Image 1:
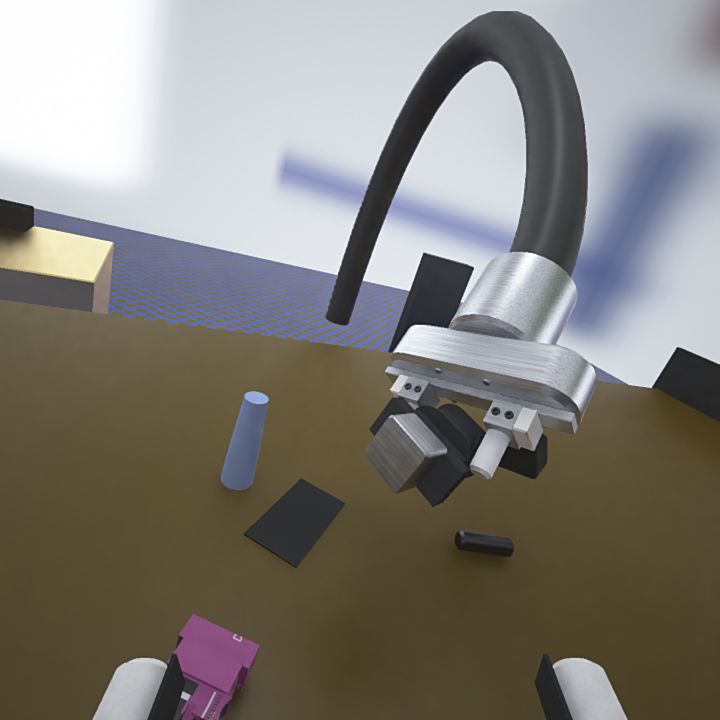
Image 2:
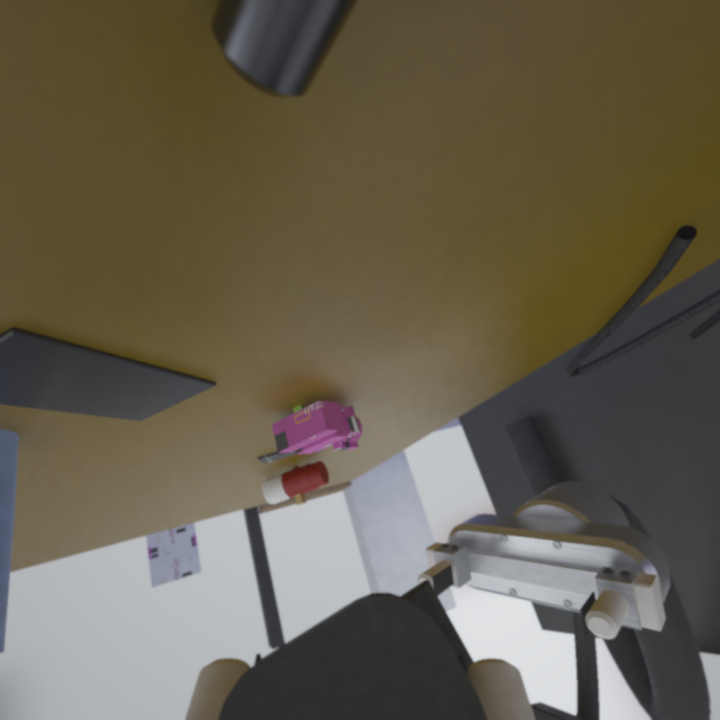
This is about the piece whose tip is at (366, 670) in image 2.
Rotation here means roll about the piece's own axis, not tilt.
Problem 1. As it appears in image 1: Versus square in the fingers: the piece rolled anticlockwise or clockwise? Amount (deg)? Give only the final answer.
clockwise, 28.7 deg
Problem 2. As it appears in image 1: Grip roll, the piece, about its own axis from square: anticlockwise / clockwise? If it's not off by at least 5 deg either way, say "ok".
clockwise
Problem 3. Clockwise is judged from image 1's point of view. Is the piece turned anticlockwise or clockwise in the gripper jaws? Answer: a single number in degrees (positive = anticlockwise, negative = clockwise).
-28.7
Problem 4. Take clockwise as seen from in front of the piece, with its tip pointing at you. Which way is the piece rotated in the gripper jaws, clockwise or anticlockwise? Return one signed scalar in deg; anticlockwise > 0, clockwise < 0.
-28.7
